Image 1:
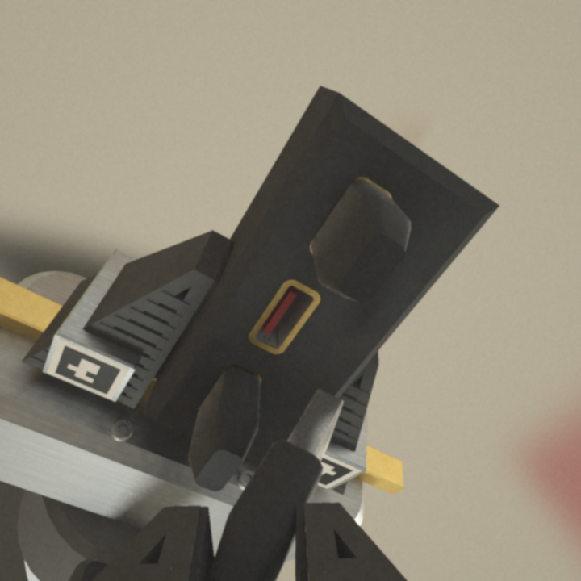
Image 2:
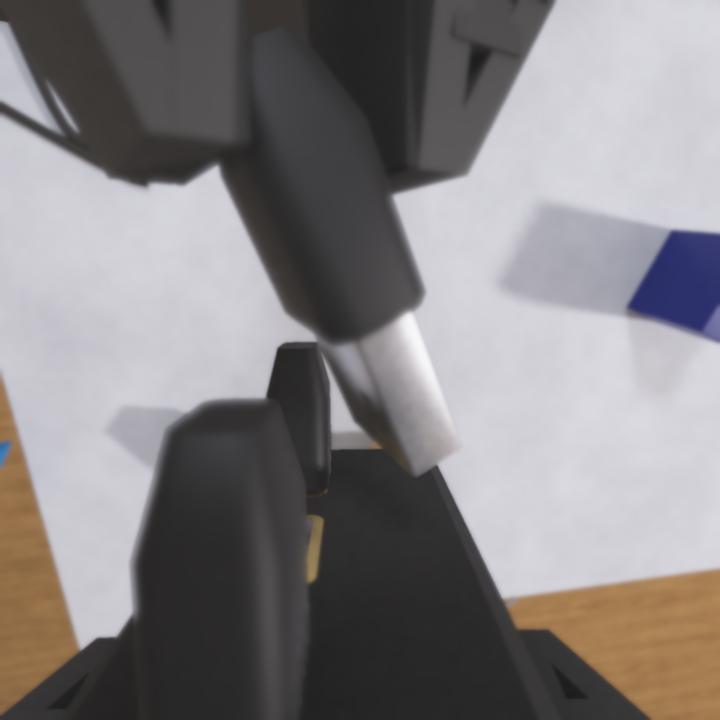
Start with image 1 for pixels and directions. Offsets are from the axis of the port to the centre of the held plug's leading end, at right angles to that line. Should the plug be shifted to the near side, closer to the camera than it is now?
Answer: Yes
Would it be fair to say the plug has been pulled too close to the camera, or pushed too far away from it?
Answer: pushed
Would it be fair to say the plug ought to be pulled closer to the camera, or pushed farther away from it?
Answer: pulled
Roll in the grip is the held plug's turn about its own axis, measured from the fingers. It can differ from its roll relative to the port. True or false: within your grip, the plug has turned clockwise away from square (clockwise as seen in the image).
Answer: True
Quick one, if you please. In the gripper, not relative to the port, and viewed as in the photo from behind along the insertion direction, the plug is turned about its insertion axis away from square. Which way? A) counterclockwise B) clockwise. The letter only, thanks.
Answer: B
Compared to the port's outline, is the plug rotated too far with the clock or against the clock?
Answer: against
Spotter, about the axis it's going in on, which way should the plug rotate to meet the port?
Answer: Clockwise
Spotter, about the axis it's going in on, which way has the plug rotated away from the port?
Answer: Counterclockwise
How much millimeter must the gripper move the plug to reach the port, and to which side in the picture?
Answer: 5.1 mm to the left
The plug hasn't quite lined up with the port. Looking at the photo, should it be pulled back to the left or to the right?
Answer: It should be pulled back to the left.
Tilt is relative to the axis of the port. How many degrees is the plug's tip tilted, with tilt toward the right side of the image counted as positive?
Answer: 27°
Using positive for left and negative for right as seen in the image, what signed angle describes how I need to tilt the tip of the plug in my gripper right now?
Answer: 27°
